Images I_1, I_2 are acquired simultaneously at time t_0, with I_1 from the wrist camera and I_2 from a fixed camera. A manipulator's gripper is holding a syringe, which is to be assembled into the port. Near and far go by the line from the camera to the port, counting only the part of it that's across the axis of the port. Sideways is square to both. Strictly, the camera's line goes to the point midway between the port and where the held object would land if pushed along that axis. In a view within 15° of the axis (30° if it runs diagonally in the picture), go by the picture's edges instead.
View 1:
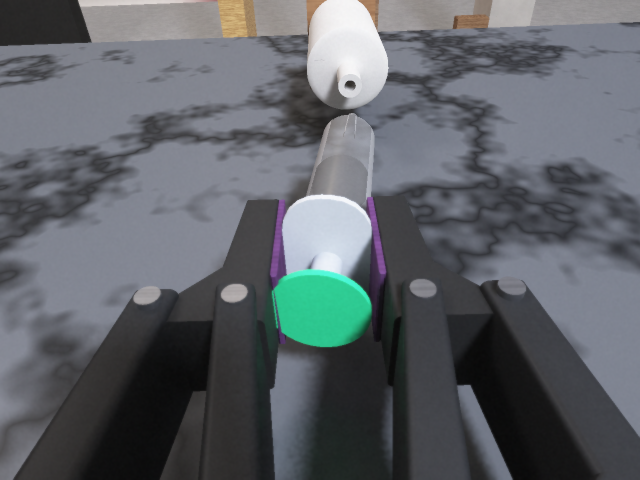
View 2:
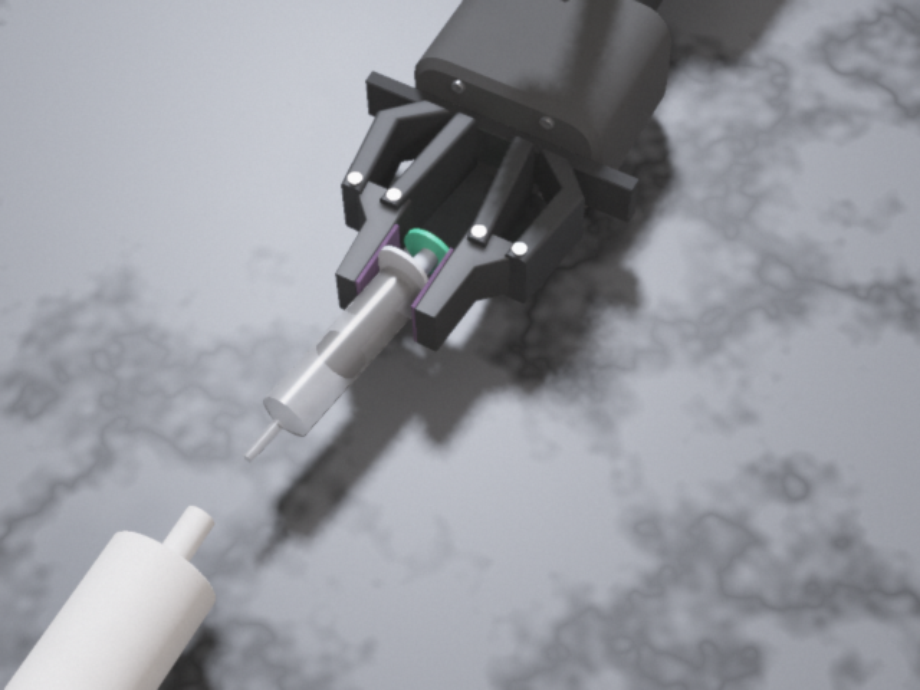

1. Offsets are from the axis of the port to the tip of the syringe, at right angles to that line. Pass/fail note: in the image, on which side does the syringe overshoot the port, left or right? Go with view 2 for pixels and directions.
Right
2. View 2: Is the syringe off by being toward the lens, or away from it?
Away from the lens, 2.6 mm.
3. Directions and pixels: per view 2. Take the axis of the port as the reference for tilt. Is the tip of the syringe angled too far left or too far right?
Too far left
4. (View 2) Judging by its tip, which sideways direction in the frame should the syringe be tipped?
Right
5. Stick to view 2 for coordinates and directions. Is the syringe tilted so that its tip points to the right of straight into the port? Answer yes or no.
no
